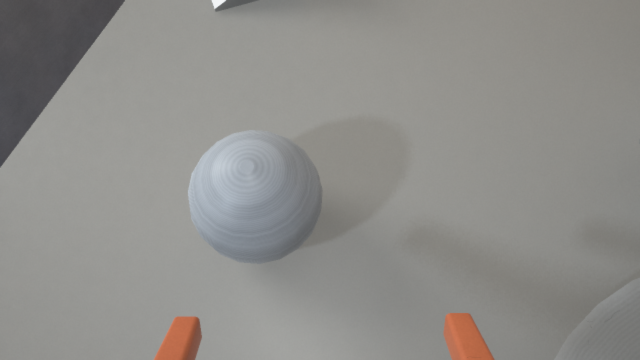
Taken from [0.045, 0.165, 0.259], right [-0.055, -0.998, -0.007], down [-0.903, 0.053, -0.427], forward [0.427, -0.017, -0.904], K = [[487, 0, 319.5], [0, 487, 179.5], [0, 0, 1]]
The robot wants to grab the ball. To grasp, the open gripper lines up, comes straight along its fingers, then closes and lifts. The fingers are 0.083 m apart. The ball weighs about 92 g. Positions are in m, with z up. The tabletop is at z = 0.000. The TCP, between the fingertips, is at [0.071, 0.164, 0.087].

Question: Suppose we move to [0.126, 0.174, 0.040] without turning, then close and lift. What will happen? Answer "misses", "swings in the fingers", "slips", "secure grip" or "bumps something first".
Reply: bumps something first
